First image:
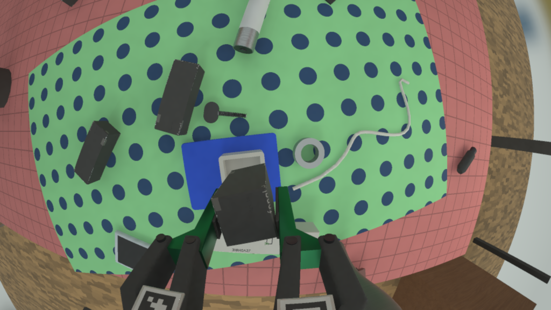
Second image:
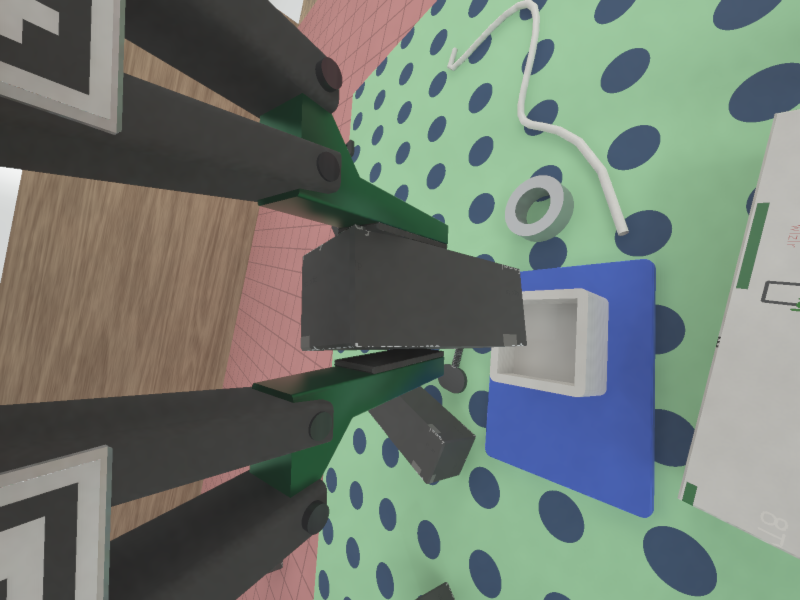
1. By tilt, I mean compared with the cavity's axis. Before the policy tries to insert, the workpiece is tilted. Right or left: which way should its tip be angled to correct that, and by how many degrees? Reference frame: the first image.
Left, 4 degrees

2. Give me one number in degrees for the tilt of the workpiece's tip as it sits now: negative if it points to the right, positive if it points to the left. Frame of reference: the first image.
-4°

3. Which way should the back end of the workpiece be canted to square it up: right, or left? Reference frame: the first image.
It should be canted right.

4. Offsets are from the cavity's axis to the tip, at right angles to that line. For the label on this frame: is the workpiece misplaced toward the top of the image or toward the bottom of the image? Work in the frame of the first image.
Top

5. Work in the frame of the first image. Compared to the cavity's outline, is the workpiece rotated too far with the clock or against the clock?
against

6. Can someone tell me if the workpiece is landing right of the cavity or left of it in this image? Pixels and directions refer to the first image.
It's landing right of it.

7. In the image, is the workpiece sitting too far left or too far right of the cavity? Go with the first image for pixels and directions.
Right

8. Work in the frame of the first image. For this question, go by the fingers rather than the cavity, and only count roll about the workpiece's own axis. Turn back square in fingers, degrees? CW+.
+10°

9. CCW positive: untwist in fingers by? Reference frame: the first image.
-10°
